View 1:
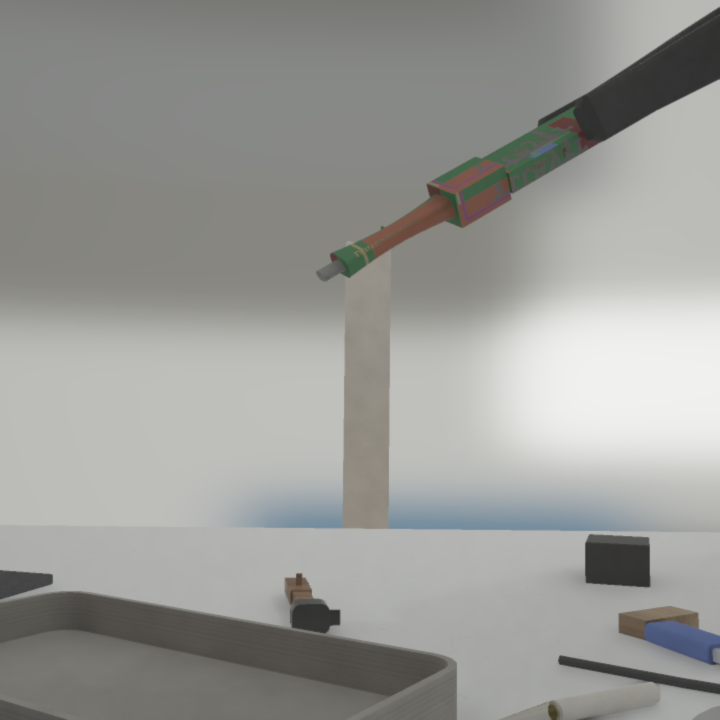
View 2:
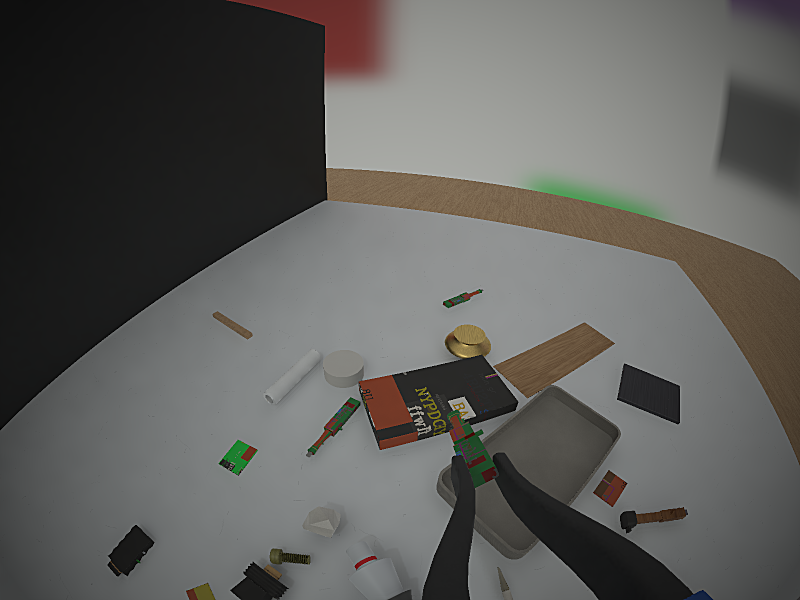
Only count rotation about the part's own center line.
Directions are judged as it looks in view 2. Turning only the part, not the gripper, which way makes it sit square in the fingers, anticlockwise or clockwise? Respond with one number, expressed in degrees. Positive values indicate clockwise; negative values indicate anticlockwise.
27
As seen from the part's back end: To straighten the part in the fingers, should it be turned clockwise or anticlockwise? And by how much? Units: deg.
27 deg clockwise
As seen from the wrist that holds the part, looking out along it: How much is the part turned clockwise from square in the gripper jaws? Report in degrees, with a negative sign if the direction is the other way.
-27
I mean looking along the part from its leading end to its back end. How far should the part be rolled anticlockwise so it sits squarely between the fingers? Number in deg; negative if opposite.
27
